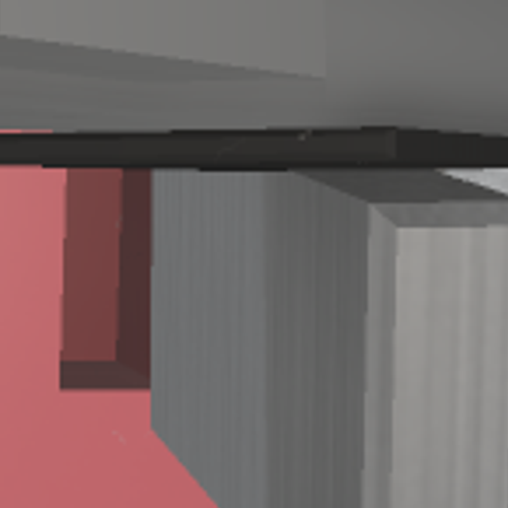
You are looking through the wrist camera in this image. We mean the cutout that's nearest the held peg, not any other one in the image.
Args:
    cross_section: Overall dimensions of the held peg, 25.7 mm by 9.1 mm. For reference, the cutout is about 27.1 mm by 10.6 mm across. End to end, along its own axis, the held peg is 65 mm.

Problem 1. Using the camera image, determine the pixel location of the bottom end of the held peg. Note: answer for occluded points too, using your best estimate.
(204, 269)
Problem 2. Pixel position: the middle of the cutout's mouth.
(119, 250)
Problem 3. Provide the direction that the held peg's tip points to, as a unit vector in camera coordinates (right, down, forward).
[-0.39, -0.13, 0.91]
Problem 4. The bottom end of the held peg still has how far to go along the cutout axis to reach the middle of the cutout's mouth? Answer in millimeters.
Unclear from nearly end-on: about 15 to 36 mm. A side view would settle it.
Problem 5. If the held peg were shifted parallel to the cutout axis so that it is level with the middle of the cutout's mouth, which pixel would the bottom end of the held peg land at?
(134, 251)
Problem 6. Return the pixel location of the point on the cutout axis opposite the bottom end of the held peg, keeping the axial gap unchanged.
(187, 268)
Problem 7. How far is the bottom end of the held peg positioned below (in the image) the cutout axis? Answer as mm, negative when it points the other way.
0.1
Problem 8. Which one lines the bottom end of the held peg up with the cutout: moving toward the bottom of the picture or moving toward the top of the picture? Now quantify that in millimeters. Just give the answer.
Up, 0.1 mm
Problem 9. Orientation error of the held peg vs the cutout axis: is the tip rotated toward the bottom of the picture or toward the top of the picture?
Up
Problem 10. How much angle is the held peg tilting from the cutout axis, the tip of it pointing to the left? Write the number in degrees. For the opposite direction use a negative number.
0
